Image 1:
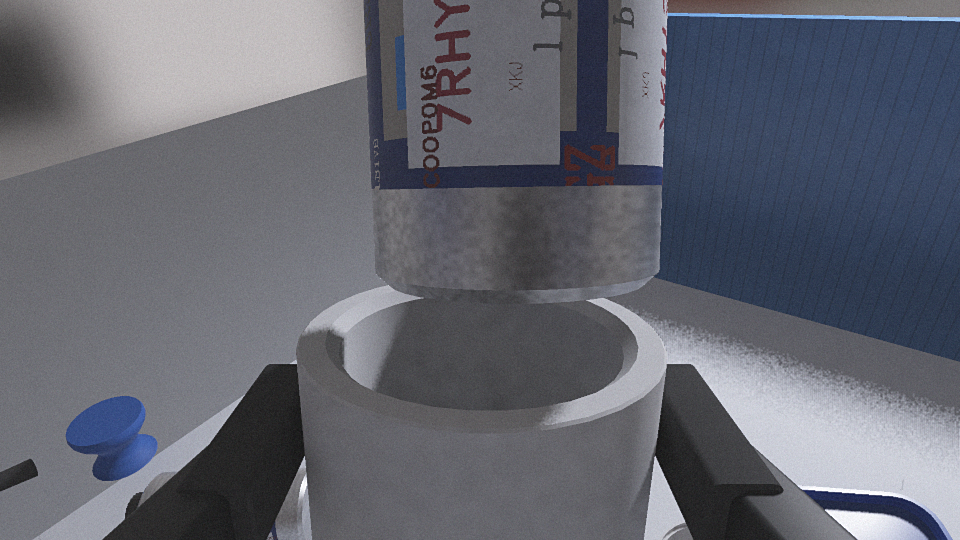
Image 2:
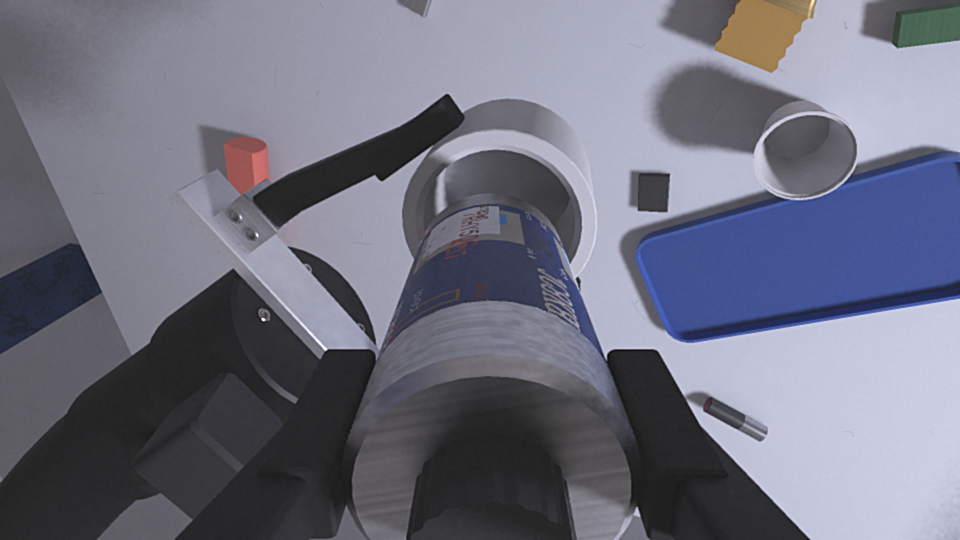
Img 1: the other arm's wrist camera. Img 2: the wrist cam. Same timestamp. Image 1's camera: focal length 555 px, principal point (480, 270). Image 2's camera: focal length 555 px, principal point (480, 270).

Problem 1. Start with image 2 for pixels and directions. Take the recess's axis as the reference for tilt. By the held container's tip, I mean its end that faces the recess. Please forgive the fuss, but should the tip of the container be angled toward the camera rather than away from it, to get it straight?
Yes
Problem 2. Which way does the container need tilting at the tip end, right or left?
Right
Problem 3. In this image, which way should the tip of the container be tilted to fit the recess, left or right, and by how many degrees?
Right, 5 degrees
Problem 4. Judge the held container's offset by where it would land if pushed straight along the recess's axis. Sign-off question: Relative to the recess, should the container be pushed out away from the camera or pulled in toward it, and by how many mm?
In toward the camera, 7 mm
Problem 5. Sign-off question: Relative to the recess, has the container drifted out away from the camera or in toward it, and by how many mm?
Out away from the camera, 7 mm
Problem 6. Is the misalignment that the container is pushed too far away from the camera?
Yes
